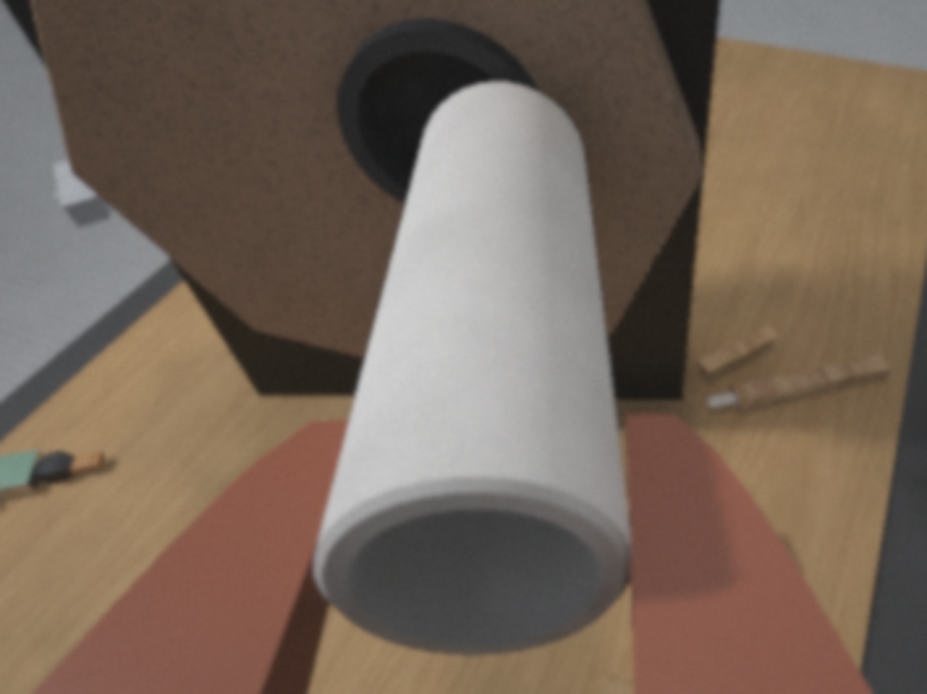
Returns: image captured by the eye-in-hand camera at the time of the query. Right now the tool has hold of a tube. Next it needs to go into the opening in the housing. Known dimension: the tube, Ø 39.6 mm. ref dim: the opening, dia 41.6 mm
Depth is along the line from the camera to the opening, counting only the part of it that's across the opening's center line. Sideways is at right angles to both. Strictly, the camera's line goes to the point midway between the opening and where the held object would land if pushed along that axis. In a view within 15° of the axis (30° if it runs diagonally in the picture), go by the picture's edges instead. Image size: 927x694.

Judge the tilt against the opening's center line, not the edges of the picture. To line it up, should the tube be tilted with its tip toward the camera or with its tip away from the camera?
Tilt it 9° with its tip toward the camera.

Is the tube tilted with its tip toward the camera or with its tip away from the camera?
It's tilted 9° with its tip away from the camera.

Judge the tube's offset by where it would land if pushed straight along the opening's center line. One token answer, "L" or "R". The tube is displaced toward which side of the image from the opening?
R

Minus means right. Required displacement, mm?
16 mm

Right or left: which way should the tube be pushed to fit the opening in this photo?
It should be pushed to the left.

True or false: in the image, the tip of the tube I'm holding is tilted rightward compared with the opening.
False

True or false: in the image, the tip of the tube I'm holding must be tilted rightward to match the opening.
True
